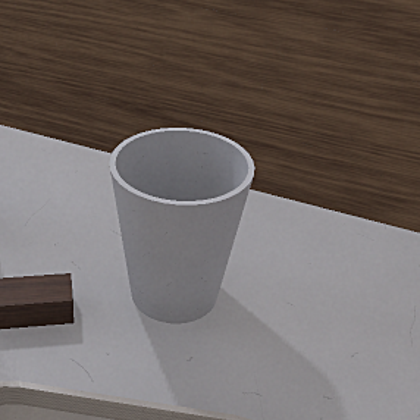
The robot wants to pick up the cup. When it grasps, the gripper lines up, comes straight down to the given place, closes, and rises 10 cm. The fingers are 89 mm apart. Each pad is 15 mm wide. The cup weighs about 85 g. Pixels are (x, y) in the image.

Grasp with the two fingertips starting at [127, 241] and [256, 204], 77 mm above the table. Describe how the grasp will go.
It's held firmly, and lifts cleanly.
